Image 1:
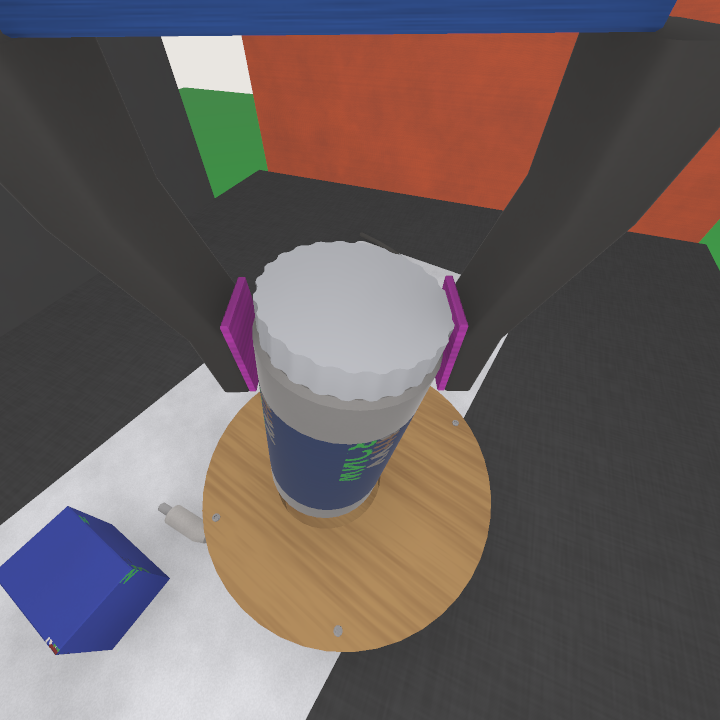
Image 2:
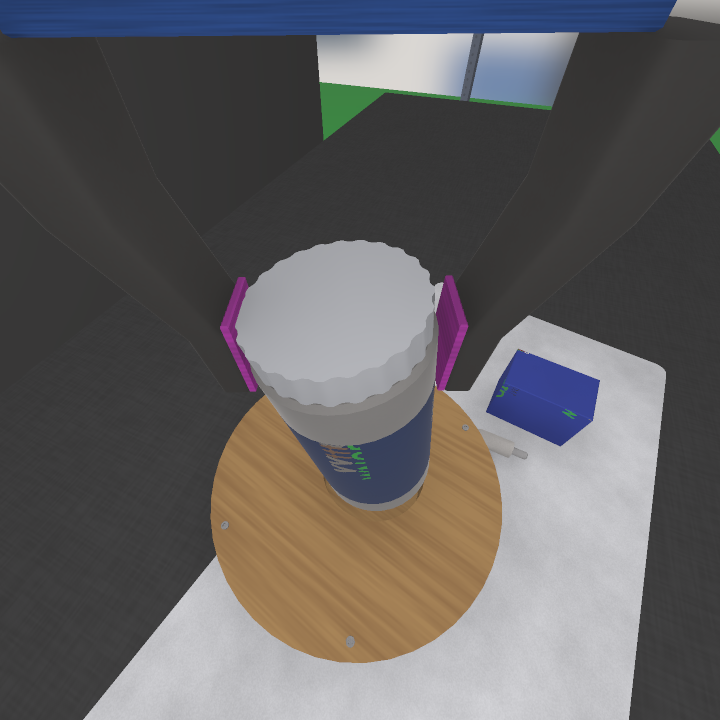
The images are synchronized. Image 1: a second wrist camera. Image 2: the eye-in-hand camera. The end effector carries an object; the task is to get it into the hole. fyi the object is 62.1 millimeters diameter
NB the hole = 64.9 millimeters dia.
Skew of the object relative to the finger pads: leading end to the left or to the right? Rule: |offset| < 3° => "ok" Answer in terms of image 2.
right

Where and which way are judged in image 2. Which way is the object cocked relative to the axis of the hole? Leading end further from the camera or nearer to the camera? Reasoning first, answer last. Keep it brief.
Leading end at (375, 456)
50 mm back along its center line: (364, 417)
If it were straight, that would be at (380, 416)
The difference has a component of 2.5 px nearer to the camera
At about 1.87 px/mm, that's 2.5 / 1.87 = 1.3 mm
Its back end leans asin(1.3 / 50) = 1° that way, so its leading end points further from the camera
Final answer: further

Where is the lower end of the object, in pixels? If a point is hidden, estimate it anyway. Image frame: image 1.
(325, 462)

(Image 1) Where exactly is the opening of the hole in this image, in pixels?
(329, 472)

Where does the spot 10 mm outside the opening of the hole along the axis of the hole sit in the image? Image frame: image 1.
(327, 466)

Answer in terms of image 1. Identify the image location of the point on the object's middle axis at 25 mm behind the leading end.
(329, 443)

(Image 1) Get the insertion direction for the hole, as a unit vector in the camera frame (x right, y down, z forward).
[0.01, 0.63, 0.77]

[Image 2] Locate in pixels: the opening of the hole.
(373, 466)

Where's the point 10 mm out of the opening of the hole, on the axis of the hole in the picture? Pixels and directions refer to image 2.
(374, 460)

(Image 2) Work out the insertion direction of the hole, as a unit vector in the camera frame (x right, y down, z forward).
[0.00, 0.61, 0.80]

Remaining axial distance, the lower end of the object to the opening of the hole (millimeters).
16.1 mm

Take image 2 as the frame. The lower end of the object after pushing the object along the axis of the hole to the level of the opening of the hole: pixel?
(374, 465)

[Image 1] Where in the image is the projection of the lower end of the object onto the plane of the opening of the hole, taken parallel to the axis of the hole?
(327, 472)

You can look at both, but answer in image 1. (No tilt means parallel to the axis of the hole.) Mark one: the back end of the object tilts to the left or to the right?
right

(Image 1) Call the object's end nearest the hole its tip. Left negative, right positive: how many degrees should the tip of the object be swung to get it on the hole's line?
9°
